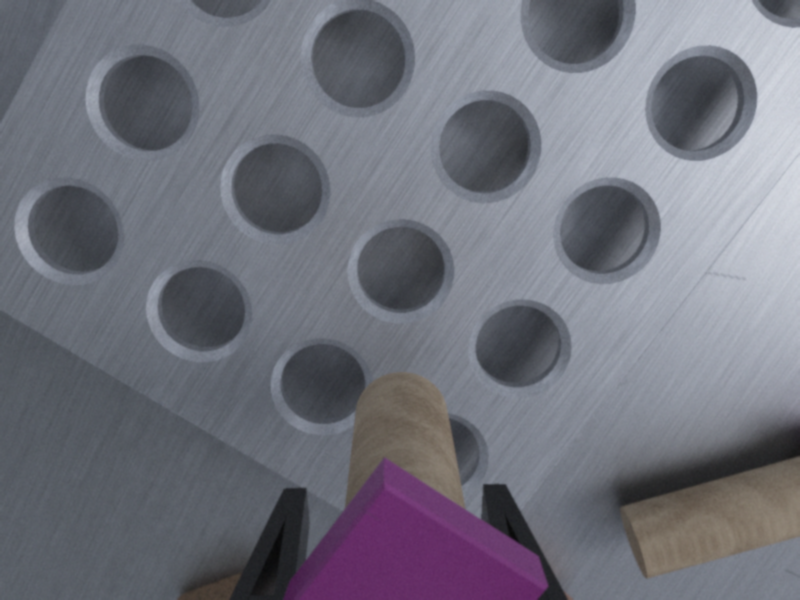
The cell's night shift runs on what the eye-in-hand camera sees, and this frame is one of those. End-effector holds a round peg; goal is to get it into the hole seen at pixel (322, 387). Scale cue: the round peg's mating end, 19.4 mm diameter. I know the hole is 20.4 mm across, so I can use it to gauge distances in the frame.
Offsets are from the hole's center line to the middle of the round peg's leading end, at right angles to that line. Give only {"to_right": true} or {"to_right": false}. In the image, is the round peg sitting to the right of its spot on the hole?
{"to_right": true}

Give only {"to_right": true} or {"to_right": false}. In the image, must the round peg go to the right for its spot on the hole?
{"to_right": false}

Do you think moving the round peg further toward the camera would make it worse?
Yes
